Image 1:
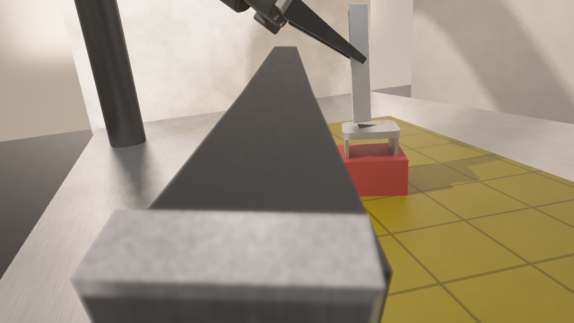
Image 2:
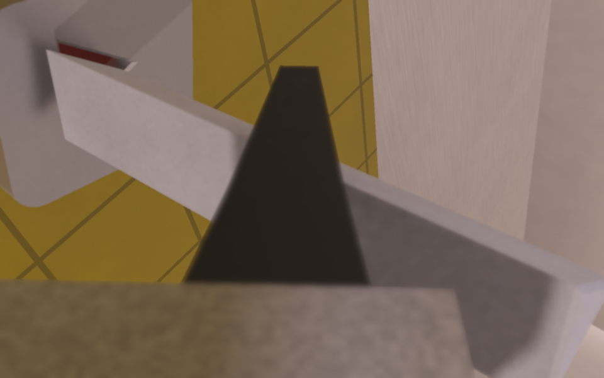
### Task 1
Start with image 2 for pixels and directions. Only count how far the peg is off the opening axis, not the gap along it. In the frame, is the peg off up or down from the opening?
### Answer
down
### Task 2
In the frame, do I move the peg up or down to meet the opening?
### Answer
up
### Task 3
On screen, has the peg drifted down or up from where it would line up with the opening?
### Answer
Down
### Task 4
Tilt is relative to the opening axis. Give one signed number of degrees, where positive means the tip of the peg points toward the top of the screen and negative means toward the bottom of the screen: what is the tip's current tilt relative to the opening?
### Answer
-4
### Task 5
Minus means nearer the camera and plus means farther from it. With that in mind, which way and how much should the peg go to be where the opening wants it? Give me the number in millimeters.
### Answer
+4.8 mm
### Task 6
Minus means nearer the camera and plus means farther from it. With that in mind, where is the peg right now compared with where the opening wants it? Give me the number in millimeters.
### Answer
-4.8 mm
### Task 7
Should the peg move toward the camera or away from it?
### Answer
away
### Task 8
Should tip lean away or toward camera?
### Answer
toward
